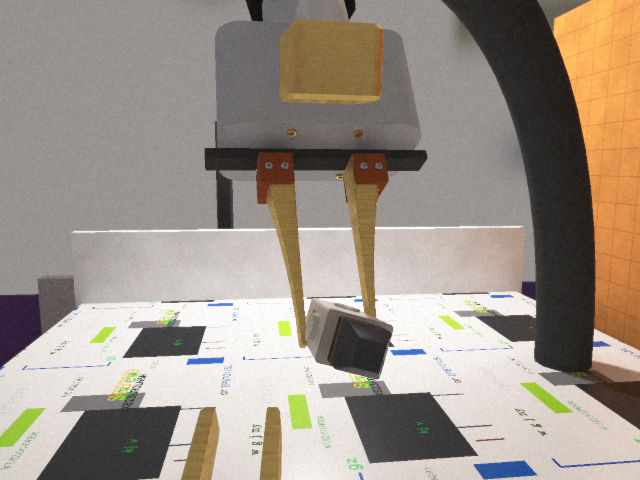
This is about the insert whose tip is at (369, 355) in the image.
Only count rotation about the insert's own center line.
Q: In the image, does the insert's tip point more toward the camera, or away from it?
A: toward
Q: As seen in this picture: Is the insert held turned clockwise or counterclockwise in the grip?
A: clockwise
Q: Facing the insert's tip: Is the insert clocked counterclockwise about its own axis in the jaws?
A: no
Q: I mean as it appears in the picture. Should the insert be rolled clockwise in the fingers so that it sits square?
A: no
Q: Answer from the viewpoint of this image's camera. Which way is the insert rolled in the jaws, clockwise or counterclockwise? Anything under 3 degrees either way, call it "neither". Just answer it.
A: clockwise
